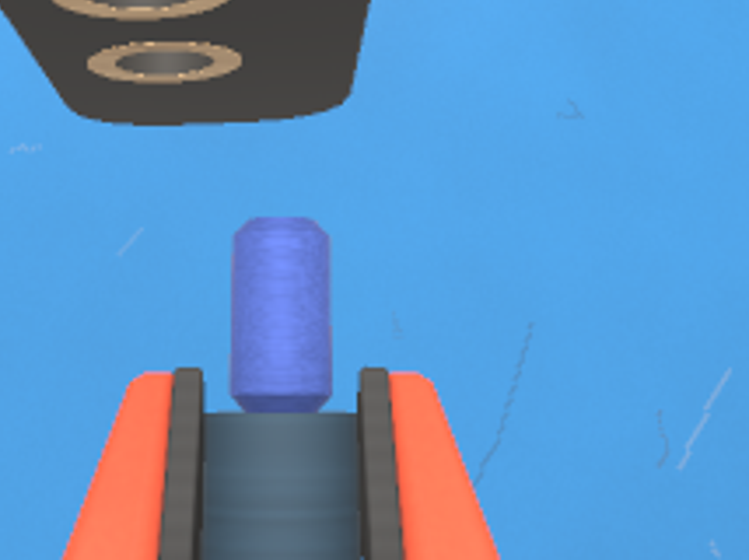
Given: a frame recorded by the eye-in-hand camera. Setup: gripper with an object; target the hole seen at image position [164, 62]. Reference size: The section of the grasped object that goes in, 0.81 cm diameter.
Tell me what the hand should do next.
Tilt the object's rear end 2.4° right, pivoting on its tip. Move the object 10 mm left and 3 mm towards the camera. Then slide it straight in.
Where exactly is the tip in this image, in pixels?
(281,220)
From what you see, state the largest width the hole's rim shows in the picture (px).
99
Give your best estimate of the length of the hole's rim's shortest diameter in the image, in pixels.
26
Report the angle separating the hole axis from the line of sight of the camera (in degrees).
75.6
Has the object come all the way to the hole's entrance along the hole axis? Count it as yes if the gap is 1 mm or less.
no
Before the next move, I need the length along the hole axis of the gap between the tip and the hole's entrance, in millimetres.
13
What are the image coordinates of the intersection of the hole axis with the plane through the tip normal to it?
(164,220)
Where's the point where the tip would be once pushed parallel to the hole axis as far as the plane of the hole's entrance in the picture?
(275,67)
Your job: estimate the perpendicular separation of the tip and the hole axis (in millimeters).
10
